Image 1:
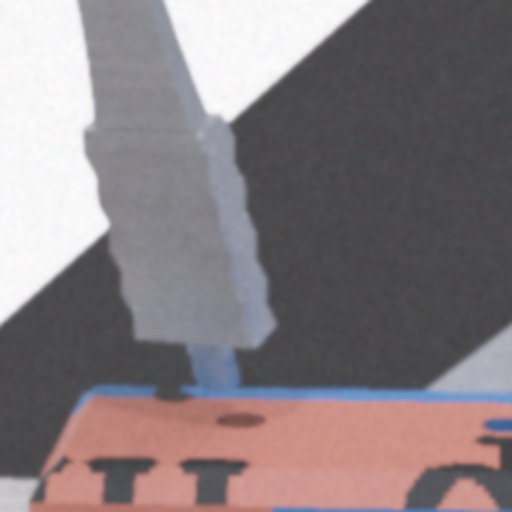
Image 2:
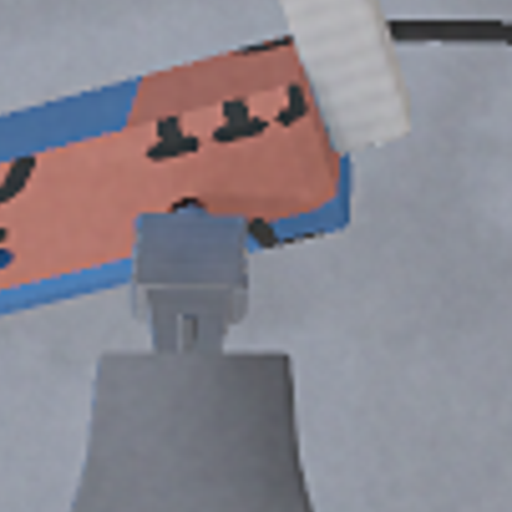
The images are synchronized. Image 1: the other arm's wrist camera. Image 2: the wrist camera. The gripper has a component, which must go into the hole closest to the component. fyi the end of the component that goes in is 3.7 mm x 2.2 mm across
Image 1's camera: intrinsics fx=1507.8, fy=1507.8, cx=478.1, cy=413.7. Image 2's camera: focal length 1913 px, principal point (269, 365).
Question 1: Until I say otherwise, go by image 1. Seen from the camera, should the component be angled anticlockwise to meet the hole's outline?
Yes
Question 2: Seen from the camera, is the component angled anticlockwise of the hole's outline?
No
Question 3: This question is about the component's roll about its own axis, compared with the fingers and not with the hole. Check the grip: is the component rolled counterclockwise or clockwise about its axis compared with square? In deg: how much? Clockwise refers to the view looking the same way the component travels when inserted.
0°
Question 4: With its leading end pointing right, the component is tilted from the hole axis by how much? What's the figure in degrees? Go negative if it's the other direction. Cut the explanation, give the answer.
+8
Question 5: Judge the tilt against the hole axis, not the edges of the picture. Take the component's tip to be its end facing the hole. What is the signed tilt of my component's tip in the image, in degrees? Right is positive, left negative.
8°
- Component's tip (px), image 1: (219, 383)
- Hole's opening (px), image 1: (241, 420)
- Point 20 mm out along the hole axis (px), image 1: (223, 185)
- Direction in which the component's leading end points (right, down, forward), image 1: [0.12, 0.83, 0.54]
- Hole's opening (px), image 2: (186, 209)
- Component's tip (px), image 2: (191, 215)
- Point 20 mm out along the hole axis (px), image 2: (161, 306)
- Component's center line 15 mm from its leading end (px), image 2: (189, 273)
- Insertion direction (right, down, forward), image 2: [0.08, -0.52, 0.85]
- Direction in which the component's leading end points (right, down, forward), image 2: [-0.03, -0.43, 0.90]
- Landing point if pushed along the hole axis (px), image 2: (195, 198)
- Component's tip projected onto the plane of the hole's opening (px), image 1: (222, 426)
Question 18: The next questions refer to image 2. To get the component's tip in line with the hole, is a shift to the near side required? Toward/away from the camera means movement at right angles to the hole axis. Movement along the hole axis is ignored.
No
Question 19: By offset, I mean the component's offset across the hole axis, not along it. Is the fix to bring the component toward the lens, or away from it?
Away from the lens, 2 mm.
